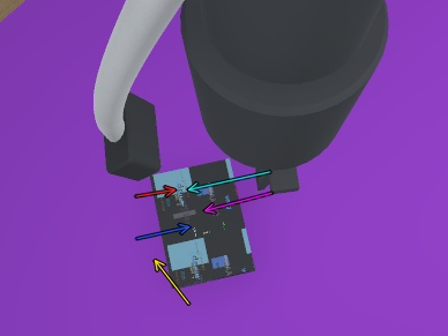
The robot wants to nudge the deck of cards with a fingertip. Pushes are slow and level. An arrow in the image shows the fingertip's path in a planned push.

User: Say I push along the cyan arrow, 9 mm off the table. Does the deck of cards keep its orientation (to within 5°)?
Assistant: No.
